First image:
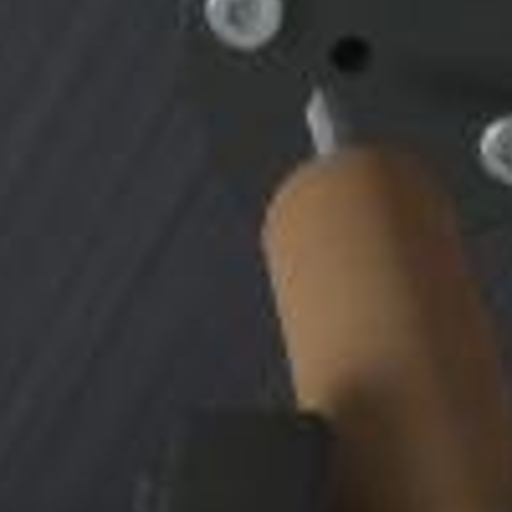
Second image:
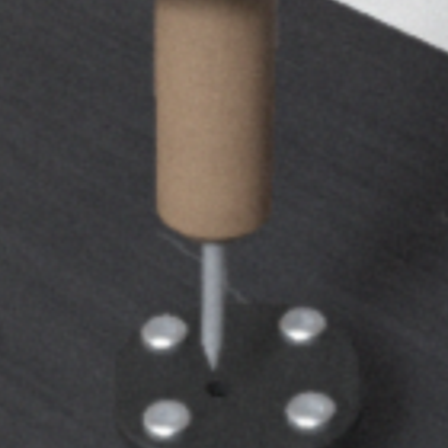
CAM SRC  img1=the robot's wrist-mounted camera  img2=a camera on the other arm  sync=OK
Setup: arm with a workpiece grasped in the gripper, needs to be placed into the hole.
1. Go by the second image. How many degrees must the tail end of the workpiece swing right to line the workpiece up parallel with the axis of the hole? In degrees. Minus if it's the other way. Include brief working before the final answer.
Tip at (213, 369)
30 mm back along its center line: (215, 89)
If it were straight, that would be at (195, 106)
The difference has a component of 20.8 px right
At about 11.43 px/mm, that's 20.8 / 11.43 = 1.8 mm
Its tail end leans asin(1.8 / 30) = 3° that way, so its tip points left
=> -3
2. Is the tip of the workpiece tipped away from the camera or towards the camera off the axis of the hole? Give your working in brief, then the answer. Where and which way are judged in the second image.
Tip at (213, 369)
30 mm back along its center line: (215, 89)
If it were straight, that would be at (195, 106)
The difference has a component of 16.8 px away from the camera
At about 6.39 px/mm, that's 16.8 / 6.39 = 2.6 mm
Its tail end leans asin(2.6 / 30) = 5° that way, so its tip points towards the camera
=> Towards
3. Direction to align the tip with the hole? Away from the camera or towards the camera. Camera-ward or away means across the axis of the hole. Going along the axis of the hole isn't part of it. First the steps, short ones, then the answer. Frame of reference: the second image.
The second image: tip at (213, 369), hole at (219, 388)
The first image: tip at (319, 88), hole at (351, 56)
Let g be the gap along the axis, d the offset away from the second image's camera, and s the offset to the right in the second image
s ≈ -0.4 mm
In the second image it looks 1.9 mm out along the axis: 0.76 g + 0.65 d = 1.9
In the first image it looks -2.1 mm across the axis (right is positive): 0.97 d + 0.26 s = -2.1
Solving: g = 4.3 mm, d = -2.1 mm
=> Away
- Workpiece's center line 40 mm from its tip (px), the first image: (416, 443)
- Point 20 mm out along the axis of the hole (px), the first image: (360, 200)
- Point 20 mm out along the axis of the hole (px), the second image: (208, 224)
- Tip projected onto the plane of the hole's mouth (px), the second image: (215, 402)
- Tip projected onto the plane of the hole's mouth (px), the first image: (317, 59)
